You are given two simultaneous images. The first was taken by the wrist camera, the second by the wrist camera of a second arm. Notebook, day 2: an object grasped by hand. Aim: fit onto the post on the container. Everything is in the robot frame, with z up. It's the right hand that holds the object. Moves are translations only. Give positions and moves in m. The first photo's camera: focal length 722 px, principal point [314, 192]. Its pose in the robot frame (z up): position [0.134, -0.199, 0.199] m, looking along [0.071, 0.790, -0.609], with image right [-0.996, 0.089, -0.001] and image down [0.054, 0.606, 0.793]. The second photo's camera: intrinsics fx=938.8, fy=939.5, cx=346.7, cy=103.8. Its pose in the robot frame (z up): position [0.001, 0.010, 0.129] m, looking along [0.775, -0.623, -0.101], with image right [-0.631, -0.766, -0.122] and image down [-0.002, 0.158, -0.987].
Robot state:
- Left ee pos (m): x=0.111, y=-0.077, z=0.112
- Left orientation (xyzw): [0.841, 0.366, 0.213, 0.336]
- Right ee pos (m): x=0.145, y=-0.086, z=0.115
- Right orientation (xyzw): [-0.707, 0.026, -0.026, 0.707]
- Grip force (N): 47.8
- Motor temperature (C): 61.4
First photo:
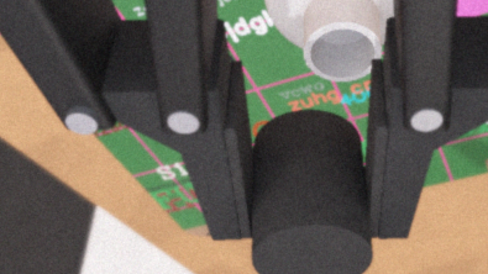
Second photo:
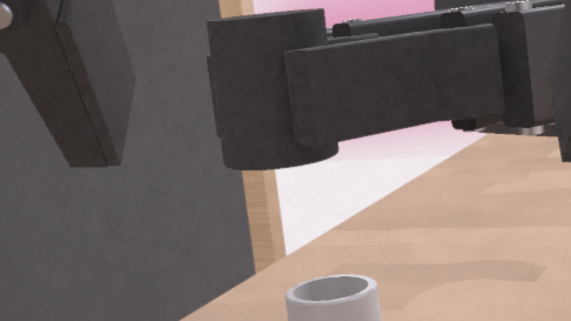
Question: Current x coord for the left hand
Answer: 0.111
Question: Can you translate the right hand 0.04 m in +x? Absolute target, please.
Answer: x=0.185, y=-0.086, z=0.115
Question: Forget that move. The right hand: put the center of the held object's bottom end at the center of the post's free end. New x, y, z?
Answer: x=0.137, y=-0.088, z=0.090
